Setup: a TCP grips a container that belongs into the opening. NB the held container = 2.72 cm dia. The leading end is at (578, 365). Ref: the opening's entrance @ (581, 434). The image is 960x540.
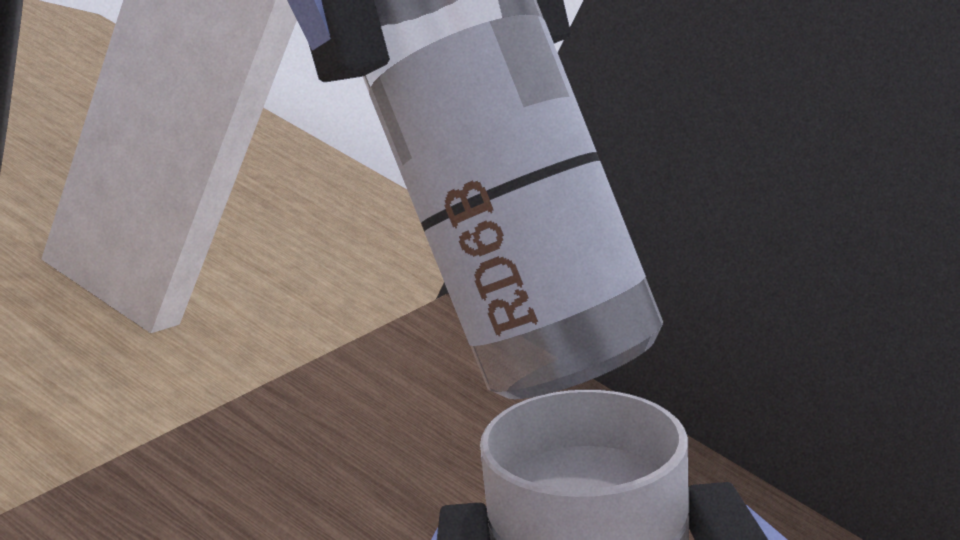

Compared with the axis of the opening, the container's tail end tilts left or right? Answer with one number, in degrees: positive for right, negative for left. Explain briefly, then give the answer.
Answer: Leading end at (578, 365)
50 mm back along its center line: (451, 45)
If it were straight, that would be at (555, 4)
The difference has a component of 113.1 px left
At about 7.37 px/mm, that's 113.1 / 7.37 = 15.3 mm
Its tail end leans asin(15.3 / 50) = 18° that way, so its leading end points right
Answer: -18
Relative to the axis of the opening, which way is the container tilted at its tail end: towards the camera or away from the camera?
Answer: Away
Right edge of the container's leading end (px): (653, 338)
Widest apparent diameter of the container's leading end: 159 px
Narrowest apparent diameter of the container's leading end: 31 px
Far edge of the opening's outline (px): (578, 392)
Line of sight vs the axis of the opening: 60°
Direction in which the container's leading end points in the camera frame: [0.37, 0.93, 0.02]
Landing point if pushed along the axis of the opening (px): (583, 441)
